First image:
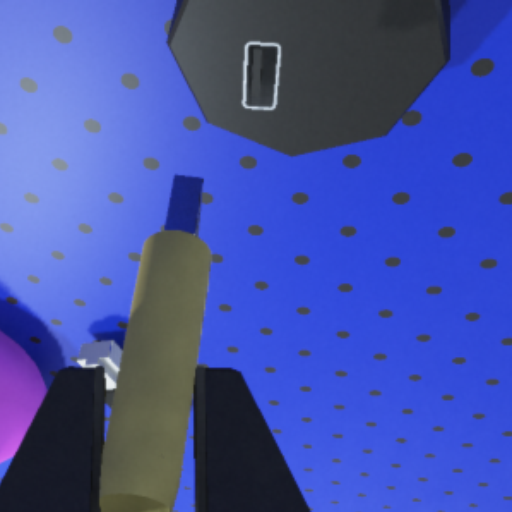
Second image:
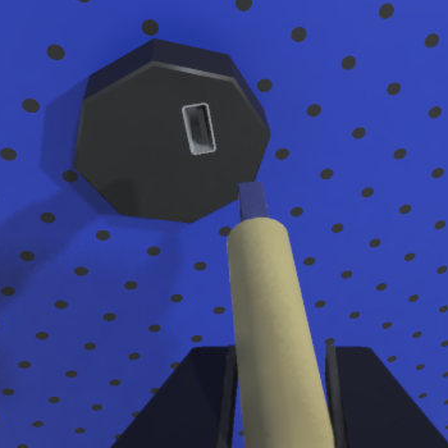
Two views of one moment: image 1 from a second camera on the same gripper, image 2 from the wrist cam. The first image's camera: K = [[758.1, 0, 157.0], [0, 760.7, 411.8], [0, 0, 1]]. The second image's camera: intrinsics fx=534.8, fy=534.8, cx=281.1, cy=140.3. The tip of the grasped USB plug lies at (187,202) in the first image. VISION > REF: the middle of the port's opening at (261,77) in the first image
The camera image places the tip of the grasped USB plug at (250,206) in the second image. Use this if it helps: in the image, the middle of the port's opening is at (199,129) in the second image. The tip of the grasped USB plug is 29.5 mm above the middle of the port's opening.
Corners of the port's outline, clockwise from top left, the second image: (183,107), (206,104), (214,149), (193,153)
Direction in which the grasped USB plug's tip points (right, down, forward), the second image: [-0.15, -0.54, 0.83]
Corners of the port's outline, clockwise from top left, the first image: (248,44), (278,45), (273,107), (245,105)
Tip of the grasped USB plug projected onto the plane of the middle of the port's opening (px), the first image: (213,72)
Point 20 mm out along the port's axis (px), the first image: (247,163)

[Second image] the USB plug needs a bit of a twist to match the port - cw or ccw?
ccw

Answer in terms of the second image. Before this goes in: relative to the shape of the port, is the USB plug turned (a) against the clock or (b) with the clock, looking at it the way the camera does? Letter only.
b
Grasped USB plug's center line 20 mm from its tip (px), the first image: (169,308)
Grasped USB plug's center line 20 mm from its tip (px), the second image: (263,289)
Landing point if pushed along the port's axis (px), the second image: (235,124)

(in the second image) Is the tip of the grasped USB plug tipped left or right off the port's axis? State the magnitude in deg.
1 degree right
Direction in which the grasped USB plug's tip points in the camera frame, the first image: [0.15, -0.89, 0.44]
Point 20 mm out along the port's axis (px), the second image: (204,182)
